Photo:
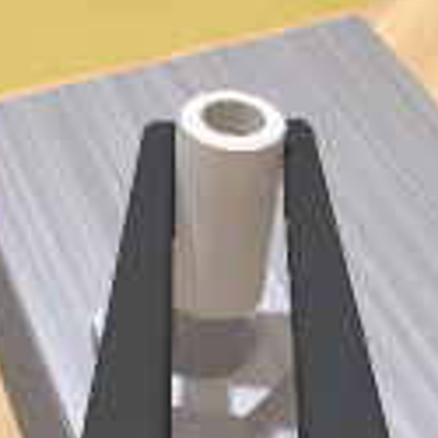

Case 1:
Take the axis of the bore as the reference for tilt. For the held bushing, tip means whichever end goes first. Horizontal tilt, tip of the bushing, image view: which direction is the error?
Left

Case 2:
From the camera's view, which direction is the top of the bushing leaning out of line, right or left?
Right

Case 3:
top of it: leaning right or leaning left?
right

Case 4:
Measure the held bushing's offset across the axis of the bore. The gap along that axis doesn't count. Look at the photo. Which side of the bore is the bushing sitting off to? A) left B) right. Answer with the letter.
B

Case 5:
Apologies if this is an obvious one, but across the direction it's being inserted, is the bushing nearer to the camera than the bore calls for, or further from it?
nearer

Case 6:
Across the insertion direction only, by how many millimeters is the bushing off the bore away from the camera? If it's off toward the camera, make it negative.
-1.2 mm

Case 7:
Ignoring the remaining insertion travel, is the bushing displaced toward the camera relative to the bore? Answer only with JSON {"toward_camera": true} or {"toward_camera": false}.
{"toward_camera": true}

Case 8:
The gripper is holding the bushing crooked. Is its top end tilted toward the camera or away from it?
away
